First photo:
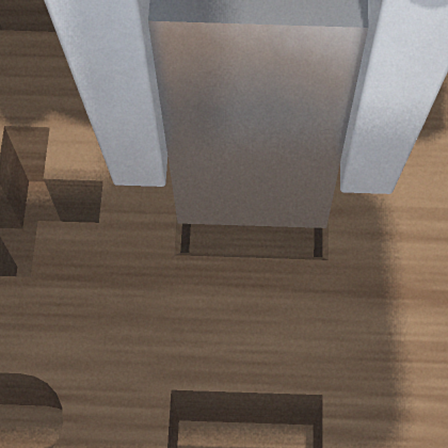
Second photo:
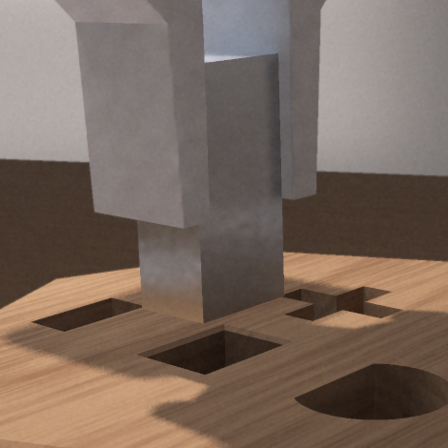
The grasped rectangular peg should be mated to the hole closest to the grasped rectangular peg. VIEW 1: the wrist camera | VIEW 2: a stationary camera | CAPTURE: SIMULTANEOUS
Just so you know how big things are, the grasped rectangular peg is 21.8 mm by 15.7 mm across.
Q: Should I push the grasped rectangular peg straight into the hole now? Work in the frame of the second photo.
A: Yes. It's lined up and straight, so guide it straight in.
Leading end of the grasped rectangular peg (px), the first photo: (253, 178)
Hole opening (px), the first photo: (253, 206)
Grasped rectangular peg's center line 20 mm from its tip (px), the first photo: (255, 101)
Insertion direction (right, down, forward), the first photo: [-0.01, 0.35, 0.94]
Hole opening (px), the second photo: (215, 347)
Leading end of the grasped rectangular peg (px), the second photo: (213, 302)
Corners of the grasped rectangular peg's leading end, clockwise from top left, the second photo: (142, 308), (223, 283), (284, 296), (203, 323)
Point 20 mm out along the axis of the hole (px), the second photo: (211, 243)
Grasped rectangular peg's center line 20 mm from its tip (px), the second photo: (209, 196)
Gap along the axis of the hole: 8.9 mm
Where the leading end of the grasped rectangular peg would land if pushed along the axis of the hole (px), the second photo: (215, 347)
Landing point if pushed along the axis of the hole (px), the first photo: (252, 206)
